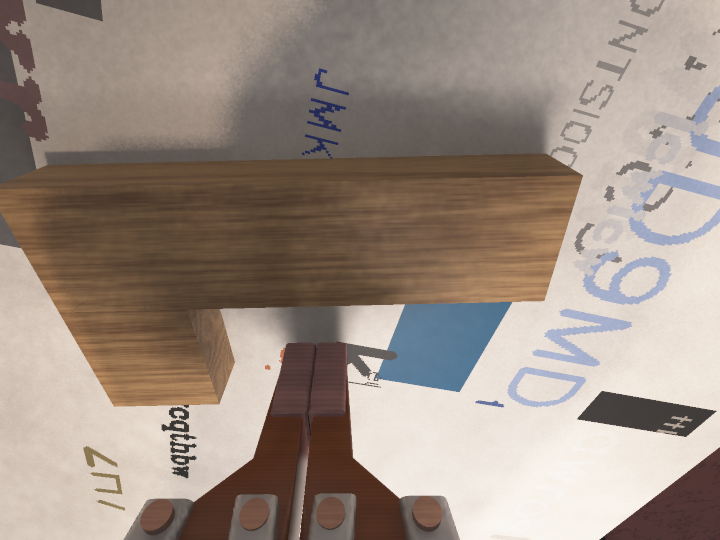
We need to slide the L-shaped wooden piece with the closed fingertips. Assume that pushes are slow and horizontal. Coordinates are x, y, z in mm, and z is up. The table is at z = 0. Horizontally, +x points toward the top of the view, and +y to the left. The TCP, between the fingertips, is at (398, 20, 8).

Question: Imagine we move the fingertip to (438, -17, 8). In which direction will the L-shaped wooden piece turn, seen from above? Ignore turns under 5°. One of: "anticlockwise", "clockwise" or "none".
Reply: anticlockwise

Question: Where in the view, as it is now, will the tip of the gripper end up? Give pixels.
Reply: (486, 228)

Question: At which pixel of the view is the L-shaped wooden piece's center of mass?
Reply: (262, 262)

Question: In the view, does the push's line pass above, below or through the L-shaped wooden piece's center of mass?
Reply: Below it

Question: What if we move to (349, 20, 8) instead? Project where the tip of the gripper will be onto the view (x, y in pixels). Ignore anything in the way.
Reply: (327, 469)

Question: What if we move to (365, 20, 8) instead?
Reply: (324, 441)
